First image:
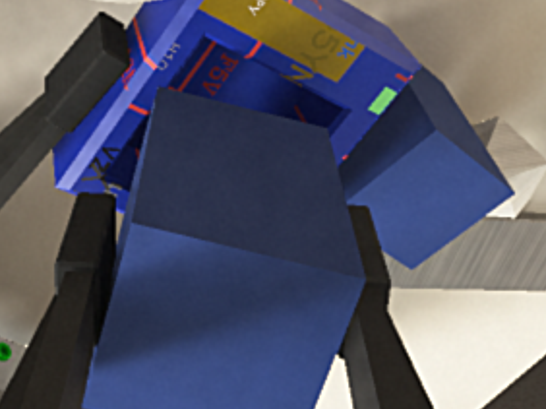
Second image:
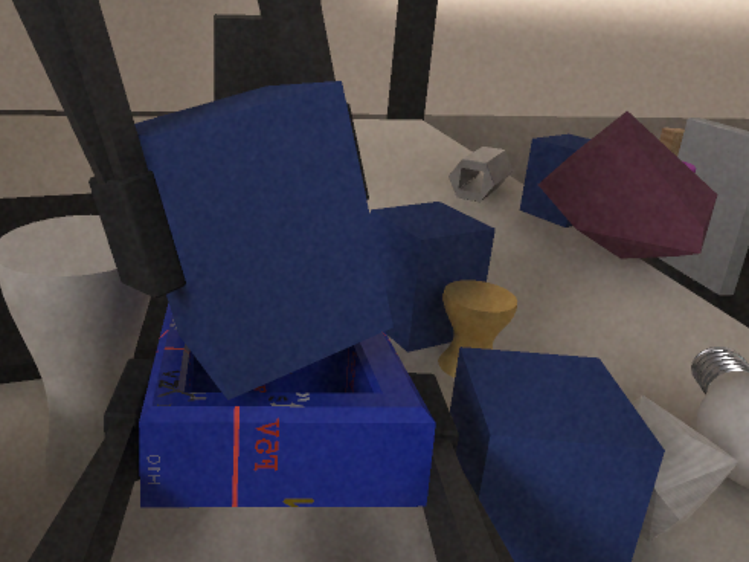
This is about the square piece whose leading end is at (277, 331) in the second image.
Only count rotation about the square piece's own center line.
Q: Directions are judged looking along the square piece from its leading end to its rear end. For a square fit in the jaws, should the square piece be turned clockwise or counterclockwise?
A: Clockwise
